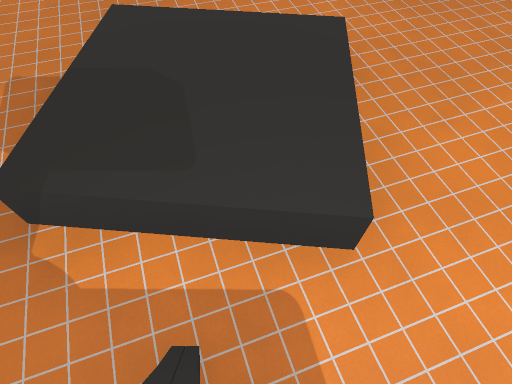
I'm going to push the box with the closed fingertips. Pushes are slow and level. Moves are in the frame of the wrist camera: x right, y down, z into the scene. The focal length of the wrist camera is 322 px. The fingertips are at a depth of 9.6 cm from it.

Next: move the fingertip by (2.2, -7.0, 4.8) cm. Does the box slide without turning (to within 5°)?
No.

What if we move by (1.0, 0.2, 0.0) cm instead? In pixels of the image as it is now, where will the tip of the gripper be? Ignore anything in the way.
(220, 365)
